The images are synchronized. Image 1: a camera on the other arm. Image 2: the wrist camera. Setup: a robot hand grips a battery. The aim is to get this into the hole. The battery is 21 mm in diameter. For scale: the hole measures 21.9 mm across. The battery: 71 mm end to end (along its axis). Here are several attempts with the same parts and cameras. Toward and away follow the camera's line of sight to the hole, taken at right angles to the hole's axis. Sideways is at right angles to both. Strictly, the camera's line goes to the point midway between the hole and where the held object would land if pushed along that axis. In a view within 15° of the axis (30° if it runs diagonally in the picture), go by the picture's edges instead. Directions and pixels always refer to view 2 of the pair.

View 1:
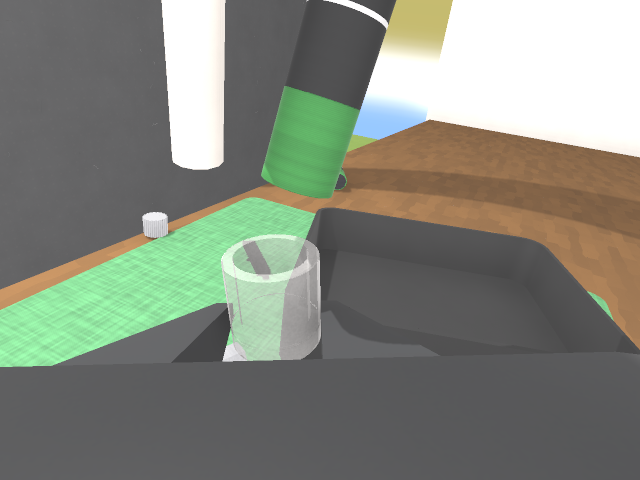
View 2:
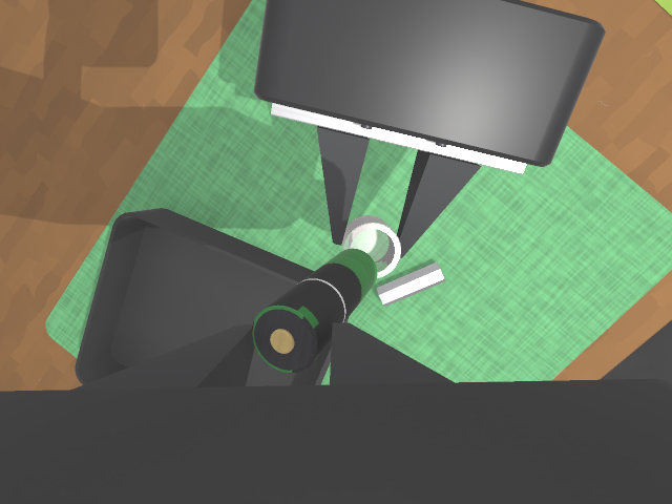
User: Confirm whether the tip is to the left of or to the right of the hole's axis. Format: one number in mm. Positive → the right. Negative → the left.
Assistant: -9

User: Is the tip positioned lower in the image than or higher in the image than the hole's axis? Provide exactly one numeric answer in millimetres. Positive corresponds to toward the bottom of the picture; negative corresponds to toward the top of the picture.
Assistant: 5

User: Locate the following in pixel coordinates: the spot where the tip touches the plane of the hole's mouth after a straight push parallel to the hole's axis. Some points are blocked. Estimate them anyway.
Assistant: (352, 261)

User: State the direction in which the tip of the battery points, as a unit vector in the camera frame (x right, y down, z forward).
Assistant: [0.33, -0.24, 0.91]

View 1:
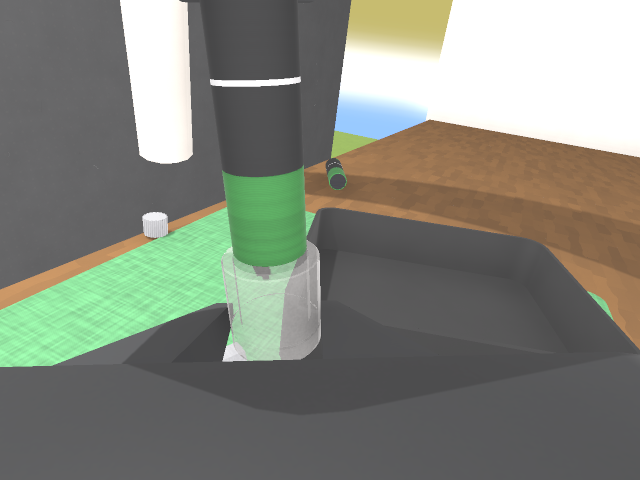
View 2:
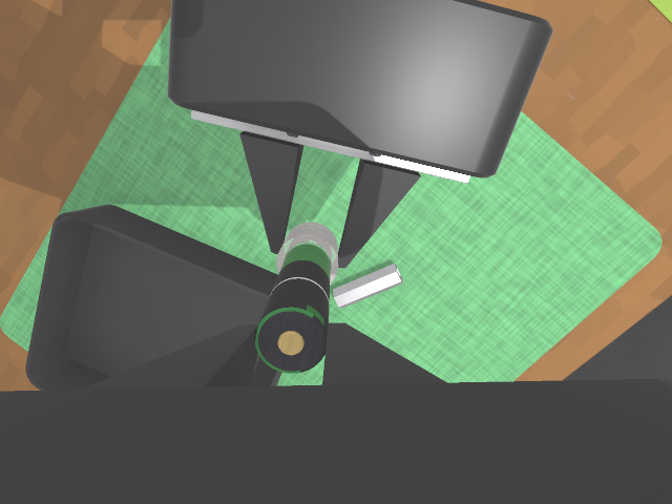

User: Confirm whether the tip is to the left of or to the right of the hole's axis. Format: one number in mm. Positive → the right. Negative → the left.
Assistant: 0

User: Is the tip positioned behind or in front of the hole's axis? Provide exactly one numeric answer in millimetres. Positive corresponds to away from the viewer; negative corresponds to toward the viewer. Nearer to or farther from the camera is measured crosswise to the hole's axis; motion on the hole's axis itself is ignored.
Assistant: 0

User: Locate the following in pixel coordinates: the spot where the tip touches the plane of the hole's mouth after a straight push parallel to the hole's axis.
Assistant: (307, 265)

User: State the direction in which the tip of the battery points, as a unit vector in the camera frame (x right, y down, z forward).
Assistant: [0.00, -0.27, 0.96]

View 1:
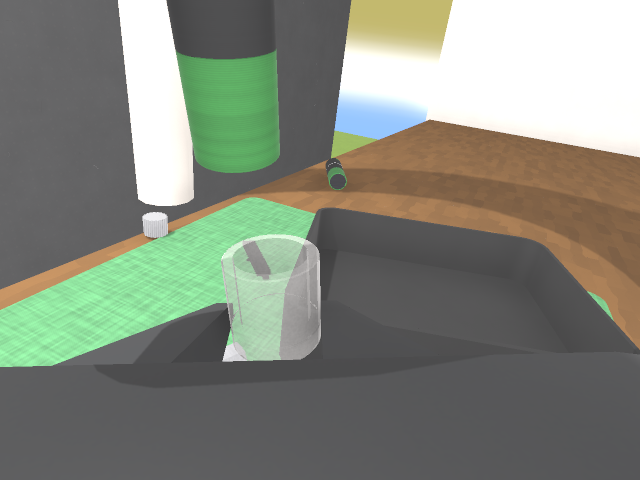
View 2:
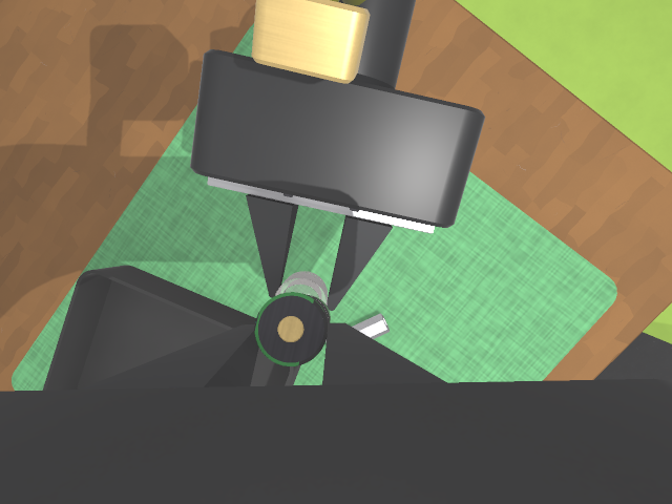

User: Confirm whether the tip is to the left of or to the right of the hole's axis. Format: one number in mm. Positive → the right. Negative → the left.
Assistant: 6

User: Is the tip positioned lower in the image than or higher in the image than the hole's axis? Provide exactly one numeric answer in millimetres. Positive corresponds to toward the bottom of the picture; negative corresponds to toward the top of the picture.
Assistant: 0

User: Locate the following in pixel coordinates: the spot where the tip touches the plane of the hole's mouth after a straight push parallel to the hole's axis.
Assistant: (311, 304)

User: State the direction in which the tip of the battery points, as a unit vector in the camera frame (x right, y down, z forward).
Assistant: [0.00, 0.12, 0.99]

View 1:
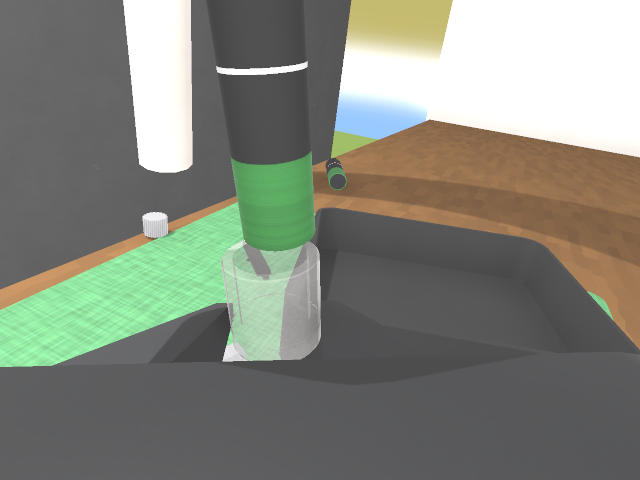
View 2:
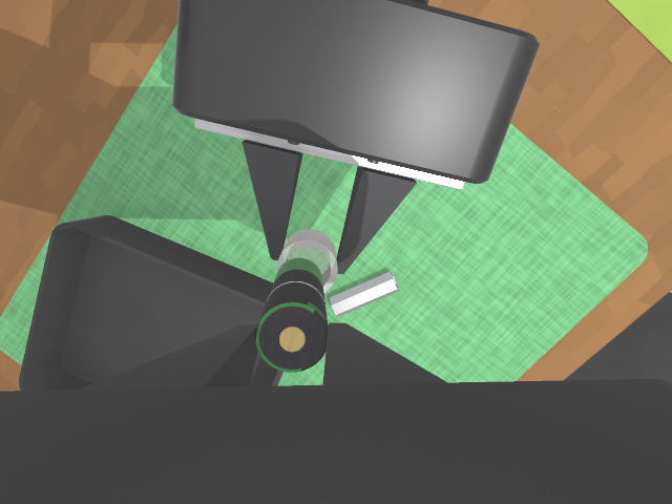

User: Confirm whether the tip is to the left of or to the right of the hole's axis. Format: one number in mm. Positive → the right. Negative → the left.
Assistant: -3

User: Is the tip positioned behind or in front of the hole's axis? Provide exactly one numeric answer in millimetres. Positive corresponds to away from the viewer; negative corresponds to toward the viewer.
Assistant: 4

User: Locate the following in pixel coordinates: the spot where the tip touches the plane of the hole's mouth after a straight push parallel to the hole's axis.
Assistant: (299, 277)

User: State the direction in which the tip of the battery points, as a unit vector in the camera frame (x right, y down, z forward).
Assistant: [-0.06, -0.17, 0.98]

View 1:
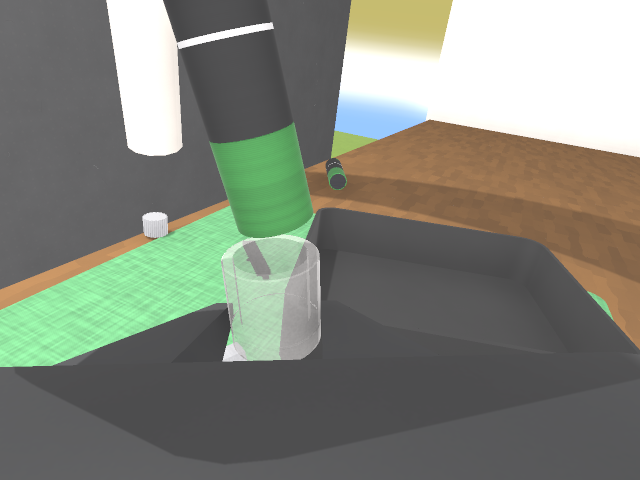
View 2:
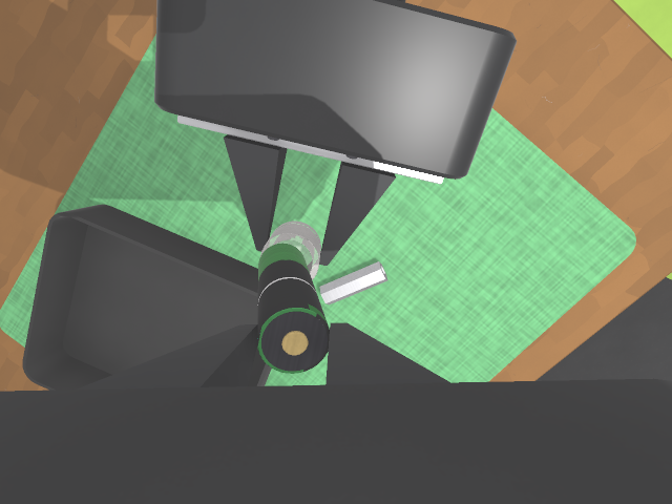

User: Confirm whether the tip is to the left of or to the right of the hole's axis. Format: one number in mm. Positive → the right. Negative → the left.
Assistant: -3

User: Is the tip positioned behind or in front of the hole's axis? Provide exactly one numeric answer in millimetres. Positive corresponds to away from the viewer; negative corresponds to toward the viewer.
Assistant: -1

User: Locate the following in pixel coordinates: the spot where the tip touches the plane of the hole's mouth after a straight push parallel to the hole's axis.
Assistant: (285, 258)

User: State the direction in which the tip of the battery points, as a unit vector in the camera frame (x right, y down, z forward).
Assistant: [-0.18, -0.28, 0.94]
